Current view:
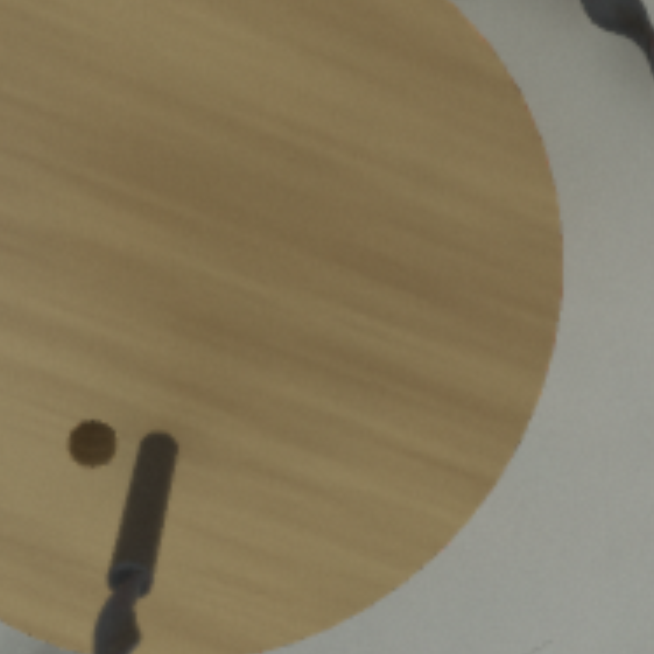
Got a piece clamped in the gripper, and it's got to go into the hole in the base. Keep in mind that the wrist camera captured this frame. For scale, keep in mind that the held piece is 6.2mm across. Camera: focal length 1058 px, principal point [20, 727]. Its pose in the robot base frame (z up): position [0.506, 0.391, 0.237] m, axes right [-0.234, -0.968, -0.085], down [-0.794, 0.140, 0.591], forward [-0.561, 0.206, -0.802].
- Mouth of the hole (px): [92, 445]
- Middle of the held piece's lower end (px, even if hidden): [158, 447]
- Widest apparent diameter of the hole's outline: 49 px
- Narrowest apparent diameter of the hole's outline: 47 px
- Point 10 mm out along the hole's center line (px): [90, 470]
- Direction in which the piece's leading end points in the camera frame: [0.20, -0.68, 0.71]
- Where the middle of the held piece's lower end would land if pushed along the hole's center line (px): [158, 445]
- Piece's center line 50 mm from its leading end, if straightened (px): [166, 605]

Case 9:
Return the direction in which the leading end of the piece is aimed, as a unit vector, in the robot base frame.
[0.09, -0.14, -0.99]

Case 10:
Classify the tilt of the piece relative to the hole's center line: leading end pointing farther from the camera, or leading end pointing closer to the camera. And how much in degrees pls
Closer, 7°

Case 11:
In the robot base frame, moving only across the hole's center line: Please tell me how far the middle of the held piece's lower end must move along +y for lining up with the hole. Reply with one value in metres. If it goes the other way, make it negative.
0.0102

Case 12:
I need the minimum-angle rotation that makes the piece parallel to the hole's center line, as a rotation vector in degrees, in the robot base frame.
[8, 5, 0]

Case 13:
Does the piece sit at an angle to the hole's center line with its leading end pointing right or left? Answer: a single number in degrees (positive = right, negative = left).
7

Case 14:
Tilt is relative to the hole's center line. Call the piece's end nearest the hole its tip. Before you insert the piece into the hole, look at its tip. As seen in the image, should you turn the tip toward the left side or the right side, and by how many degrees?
The left side, 7 degrees

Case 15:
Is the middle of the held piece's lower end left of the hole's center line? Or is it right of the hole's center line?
Right

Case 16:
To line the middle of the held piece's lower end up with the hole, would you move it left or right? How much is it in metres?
Left, 0.0104 m
